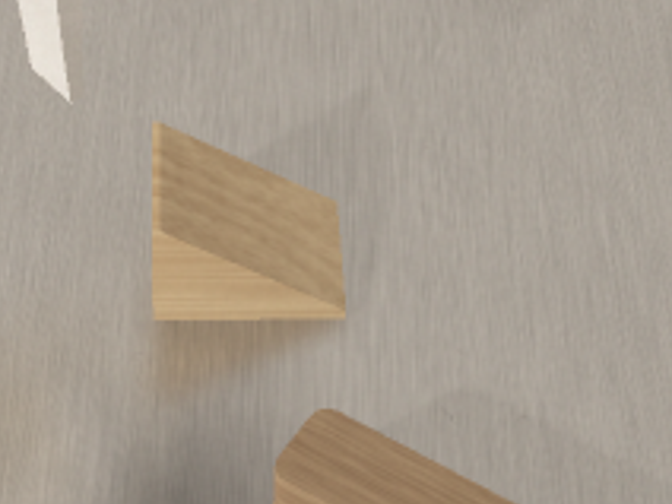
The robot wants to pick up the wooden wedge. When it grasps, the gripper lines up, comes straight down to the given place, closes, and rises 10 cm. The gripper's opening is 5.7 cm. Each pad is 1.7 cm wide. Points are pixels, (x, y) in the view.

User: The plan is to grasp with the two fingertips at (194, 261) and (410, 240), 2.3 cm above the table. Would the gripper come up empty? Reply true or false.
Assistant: true
